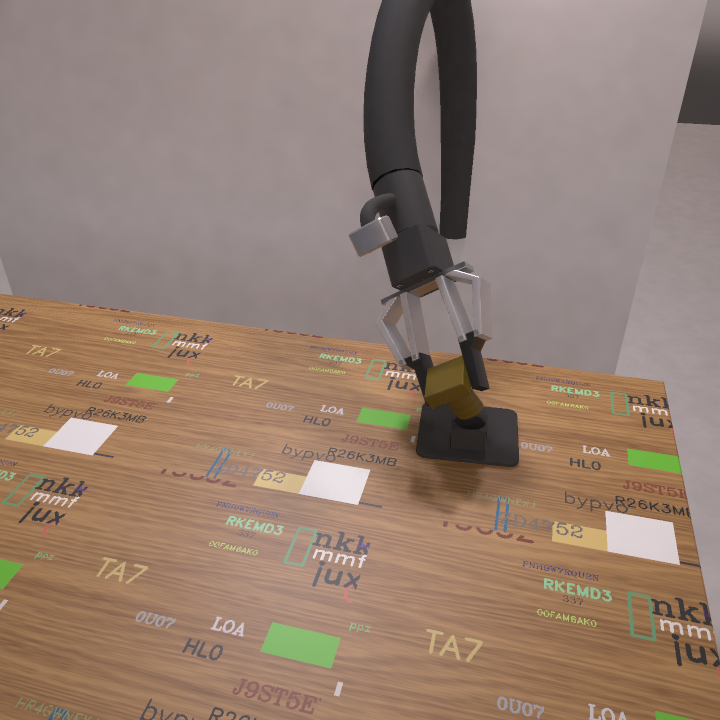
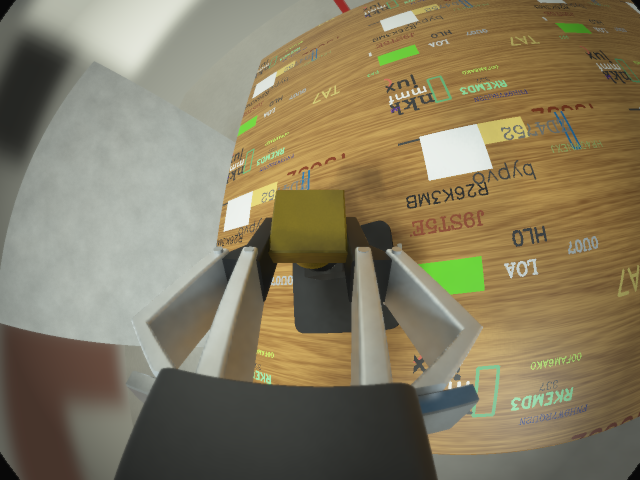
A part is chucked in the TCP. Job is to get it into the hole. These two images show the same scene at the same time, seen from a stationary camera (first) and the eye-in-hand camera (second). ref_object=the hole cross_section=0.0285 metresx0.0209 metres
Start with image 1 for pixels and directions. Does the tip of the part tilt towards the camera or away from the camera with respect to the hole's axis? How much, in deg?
Away, 11°
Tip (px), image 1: (470, 410)
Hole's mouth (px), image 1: (469, 421)
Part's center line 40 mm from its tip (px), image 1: (449, 382)
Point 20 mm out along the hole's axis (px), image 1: (471, 405)
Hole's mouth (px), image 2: (321, 257)
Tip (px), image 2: (312, 255)
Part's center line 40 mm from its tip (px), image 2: (309, 226)
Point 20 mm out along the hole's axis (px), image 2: (305, 252)
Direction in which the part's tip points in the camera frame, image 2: [0.00, 0.46, 0.89]
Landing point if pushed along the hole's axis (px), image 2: (322, 258)
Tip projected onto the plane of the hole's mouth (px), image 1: (469, 421)
